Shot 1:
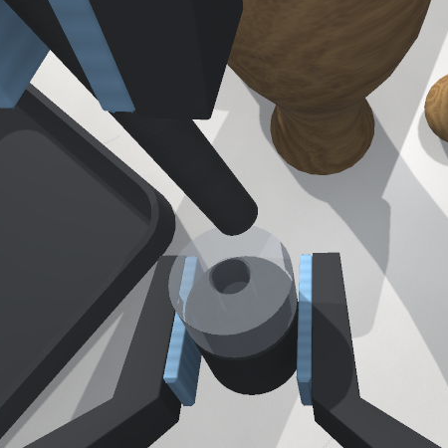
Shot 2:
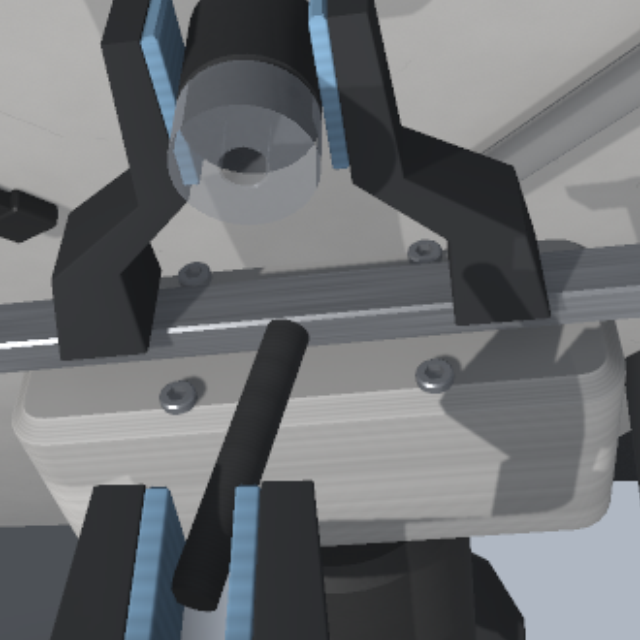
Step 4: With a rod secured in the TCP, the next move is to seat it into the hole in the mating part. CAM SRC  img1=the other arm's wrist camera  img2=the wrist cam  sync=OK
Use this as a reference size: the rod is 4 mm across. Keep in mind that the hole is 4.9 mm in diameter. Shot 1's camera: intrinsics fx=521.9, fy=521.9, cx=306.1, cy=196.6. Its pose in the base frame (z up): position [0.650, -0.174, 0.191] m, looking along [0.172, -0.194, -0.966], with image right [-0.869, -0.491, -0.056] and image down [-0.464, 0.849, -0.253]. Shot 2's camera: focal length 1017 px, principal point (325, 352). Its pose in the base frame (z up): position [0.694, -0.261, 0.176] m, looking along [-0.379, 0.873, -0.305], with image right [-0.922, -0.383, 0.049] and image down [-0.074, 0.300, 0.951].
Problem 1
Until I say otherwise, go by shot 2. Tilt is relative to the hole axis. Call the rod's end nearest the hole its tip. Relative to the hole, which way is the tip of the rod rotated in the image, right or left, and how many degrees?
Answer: Right, 14 degrees

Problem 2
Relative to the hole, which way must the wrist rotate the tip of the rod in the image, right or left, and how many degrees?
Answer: Left, 14 degrees

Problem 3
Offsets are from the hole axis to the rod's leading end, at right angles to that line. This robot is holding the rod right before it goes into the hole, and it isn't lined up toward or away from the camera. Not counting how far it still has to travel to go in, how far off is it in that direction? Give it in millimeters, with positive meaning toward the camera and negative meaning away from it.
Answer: -3 mm

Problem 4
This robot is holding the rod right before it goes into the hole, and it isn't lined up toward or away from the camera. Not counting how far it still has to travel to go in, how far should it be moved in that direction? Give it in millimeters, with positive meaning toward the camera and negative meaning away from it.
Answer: +3 mm

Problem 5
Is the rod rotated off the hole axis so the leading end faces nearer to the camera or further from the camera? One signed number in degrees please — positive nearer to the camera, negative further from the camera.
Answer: 7

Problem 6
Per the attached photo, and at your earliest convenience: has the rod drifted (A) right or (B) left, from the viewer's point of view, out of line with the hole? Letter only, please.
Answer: A

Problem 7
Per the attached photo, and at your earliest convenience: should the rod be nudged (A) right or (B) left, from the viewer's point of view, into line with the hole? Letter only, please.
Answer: B
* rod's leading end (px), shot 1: (237, 215)
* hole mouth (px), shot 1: (230, 275)
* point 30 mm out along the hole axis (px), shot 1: (164, 89)
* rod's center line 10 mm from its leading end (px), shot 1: (180, 148)
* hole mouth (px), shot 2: (244, 168)
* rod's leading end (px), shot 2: (288, 332)
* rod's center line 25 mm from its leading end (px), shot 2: (197, 584)
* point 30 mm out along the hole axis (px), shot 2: (223, 407)
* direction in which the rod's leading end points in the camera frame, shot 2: [0.26, -0.79, 0.55]
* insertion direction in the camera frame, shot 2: [0.00, -0.77, 0.64]
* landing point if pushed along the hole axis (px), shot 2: (293, 195)
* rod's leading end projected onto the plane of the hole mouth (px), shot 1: (262, 306)

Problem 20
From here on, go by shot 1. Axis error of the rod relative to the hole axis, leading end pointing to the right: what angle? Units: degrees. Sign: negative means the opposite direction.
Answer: 16

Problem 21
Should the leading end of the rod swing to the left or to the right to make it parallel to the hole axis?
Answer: left
